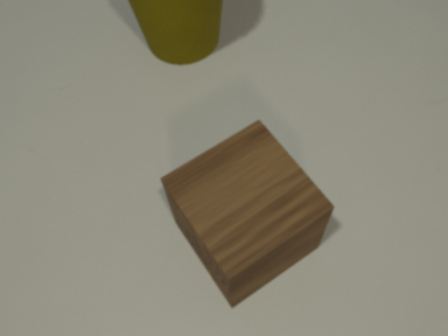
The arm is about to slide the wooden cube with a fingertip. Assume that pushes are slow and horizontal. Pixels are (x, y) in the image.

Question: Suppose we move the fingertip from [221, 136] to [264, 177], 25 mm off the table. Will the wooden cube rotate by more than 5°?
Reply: Yes.
